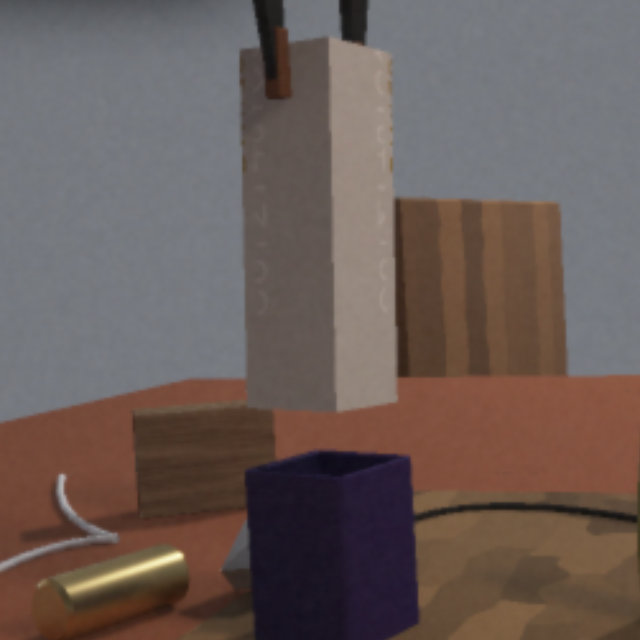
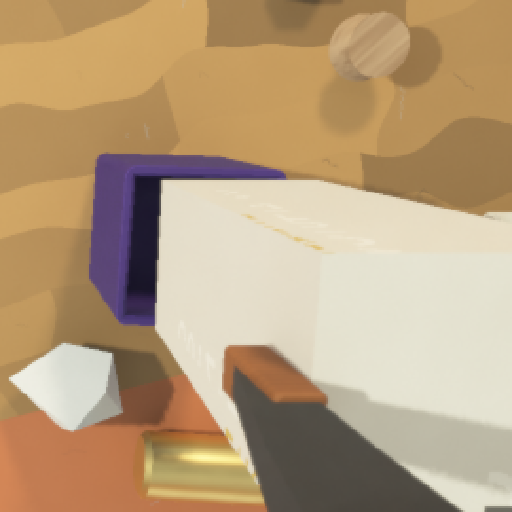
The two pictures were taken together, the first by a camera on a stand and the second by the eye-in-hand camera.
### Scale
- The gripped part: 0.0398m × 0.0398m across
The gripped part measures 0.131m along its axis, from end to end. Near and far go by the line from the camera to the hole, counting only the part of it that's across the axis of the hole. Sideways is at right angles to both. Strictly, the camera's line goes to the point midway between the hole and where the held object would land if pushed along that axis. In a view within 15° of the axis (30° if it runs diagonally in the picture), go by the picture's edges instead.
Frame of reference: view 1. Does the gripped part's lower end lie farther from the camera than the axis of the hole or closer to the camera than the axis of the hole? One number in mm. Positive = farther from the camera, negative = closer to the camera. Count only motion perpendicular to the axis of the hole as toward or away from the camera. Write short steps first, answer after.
View 1: leading end at (323, 404), hole at (328, 462)
View 2: leading end at (234, 255), hole at (200, 249)
Let g be the gap along the axis, d the offset away from view 1's camera, and s the offset to the right in view 1
s ≈ -0.8 mm
In view 1 it looks 21.4 mm out along the axis: 0.98 g + 0.17 d = 21.4
In view 2 it looks -3.2 mm across the axis (down is positive): 0.93 d - 0.38 s = -3.2
Solving: g = 22.5 mm, d = -3.8 mm
Answer: -3.8
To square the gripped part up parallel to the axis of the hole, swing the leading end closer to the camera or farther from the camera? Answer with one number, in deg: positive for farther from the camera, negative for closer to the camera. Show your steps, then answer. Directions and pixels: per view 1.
If it were straight, the gripped part would be seen about 83° from end-on
It's seen about 84° from end-on
Its rear end leans 84 - 83 = 1° farther from the camera, so its leading end points closer to the camera
Answer: 1
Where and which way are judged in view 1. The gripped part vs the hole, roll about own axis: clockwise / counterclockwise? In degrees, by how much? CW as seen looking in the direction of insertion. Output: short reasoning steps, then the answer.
Across its leading end, its midline runs from (280, 403) to (367, 406)
Matched to the hole, that would run from (281, 402) to (366, 407)
So it's rolled about 2° counterclockwise
Answer: counterclockwise, 2°
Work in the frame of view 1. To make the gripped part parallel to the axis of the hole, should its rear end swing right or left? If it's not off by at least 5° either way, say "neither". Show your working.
Leading end at (323, 404)
50 mm back along its center line: (320, 270)
If it were straight, that would be at (315, 270)
The difference has a component of 5.0 px right
At about 2.71 px/mm, that's 5.0 / 2.71 = 1.8 mm
Its rear end leans asin(1.8 / 50) = 2° that way, so its leading end points left
Answer: neither
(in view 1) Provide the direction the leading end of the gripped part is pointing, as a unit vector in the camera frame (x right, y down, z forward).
[0.02, 1.00, 0.02]
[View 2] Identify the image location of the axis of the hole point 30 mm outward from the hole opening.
(228, 266)
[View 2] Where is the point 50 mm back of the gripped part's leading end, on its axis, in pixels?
(287, 290)
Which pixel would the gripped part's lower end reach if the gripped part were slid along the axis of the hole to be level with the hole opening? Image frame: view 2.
(212, 243)
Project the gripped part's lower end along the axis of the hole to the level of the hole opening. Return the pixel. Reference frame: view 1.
(326, 464)
